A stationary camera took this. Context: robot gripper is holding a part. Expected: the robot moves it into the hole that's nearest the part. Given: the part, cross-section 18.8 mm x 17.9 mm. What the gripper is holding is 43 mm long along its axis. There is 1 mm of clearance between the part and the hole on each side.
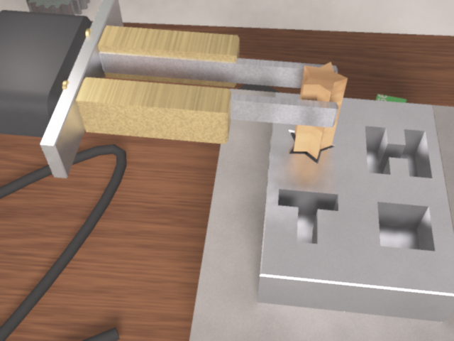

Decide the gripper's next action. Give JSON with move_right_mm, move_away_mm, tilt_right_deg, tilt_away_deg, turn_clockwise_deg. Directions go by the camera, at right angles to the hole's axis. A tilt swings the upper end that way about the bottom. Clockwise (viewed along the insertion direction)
{"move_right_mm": -0.5, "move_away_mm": -0.1, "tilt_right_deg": 0, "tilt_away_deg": 0, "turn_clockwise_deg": 0}
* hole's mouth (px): [309, 143]
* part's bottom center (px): [310, 143]
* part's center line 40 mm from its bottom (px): [322, 81]
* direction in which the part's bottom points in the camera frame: [-0.01, 0.61, 0.79]
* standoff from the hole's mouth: 0.2 mm
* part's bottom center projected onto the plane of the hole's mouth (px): [310, 143]
